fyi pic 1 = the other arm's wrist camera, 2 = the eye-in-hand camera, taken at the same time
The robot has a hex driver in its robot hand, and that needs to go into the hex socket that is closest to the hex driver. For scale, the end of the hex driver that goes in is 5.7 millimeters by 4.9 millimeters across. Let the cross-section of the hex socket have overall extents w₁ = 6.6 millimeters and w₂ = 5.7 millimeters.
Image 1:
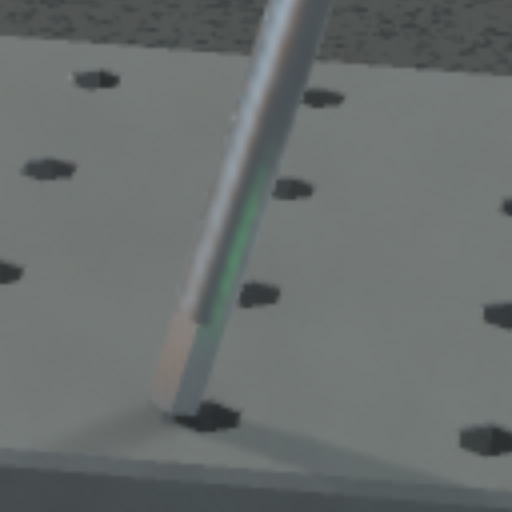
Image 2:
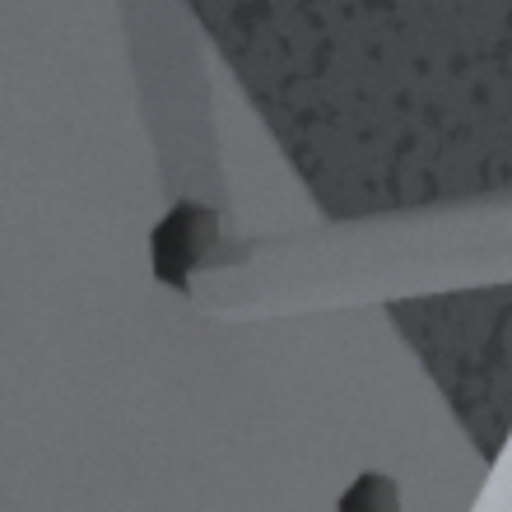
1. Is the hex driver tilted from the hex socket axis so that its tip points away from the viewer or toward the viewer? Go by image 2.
Away
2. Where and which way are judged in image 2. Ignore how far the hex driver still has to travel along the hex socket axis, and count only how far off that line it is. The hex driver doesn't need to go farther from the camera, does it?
No, it doesn't.
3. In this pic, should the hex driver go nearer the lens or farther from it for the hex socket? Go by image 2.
Nearer
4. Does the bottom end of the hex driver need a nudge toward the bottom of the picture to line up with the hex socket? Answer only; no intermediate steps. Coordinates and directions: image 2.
No
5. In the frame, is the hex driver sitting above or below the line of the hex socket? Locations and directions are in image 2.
Below
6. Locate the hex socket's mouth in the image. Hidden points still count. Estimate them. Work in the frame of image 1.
(208, 415)
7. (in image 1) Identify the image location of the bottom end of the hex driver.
(172, 404)
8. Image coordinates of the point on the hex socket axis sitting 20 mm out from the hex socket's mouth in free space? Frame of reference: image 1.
(210, 222)
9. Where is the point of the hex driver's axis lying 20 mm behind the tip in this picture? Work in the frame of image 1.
(232, 217)
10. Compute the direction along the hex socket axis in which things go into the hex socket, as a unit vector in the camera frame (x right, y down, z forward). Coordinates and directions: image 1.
[-0.06, 0.88, 0.47]
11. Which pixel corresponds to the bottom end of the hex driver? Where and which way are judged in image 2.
(220, 284)
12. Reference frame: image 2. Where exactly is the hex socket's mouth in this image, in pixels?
(189, 246)
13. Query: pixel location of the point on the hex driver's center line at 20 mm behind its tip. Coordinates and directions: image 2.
(358, 261)
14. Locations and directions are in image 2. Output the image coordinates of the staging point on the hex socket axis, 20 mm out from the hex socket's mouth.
(384, 265)
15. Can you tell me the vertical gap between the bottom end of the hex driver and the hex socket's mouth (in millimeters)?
0.8
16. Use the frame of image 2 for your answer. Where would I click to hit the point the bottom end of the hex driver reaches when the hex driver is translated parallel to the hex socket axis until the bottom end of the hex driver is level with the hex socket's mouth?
(213, 284)
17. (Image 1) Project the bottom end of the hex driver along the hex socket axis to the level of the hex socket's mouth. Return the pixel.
(172, 411)
